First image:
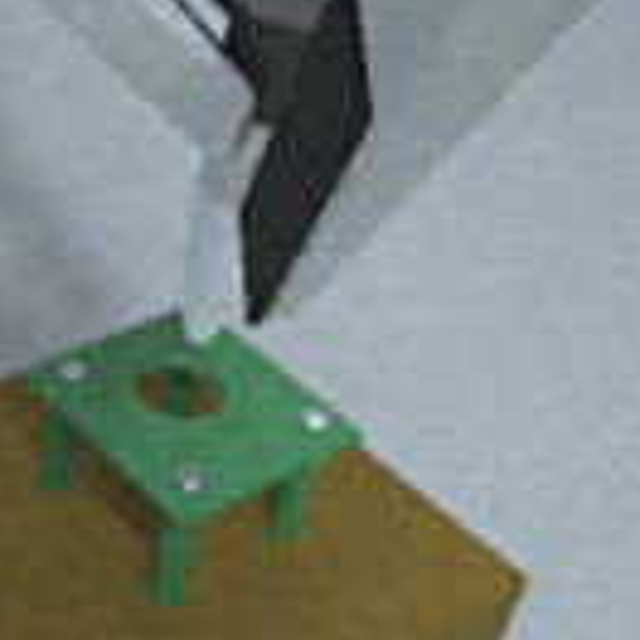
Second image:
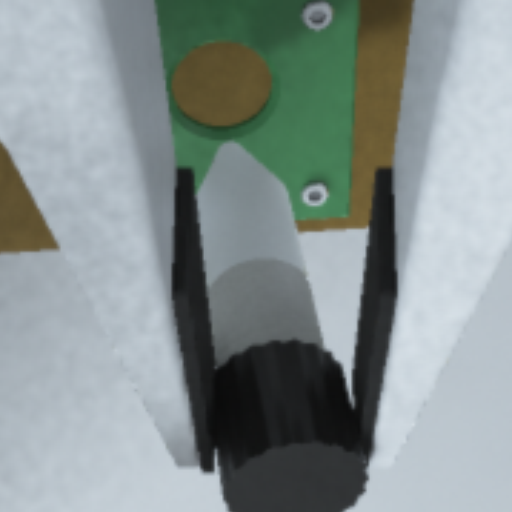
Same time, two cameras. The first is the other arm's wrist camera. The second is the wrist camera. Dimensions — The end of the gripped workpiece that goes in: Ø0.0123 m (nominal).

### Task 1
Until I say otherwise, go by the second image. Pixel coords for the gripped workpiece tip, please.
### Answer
[230, 151]

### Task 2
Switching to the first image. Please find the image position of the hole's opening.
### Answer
[177, 386]

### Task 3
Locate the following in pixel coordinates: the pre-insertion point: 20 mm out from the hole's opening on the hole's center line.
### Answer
[198, 283]

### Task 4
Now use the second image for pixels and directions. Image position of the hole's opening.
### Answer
[222, 91]

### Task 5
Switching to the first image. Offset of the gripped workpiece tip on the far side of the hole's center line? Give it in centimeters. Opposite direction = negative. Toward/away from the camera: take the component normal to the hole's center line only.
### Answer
-0.1

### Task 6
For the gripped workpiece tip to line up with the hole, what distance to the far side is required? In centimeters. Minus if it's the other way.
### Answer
0.1

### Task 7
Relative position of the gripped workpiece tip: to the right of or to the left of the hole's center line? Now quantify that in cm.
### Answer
0.1 cm right

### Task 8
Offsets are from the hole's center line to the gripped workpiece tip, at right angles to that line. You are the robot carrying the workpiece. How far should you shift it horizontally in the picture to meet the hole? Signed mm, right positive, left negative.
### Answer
-1 mm

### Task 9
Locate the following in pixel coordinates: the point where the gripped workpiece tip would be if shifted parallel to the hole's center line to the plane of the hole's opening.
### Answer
[186, 392]

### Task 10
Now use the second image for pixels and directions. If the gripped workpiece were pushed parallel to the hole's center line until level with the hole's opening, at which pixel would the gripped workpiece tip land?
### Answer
[224, 102]

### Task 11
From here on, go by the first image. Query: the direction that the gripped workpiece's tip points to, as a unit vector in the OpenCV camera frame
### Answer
[-0.12, 0.78, 0.61]

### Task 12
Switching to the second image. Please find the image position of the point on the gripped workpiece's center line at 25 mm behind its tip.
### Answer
[256, 285]

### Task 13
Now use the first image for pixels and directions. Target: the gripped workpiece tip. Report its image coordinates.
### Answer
[197, 338]

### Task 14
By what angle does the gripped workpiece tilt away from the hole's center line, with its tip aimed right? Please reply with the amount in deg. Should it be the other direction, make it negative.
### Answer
-4

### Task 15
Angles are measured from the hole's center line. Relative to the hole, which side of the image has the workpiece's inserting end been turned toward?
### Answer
Left

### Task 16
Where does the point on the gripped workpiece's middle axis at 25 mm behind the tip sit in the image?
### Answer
[236, 200]
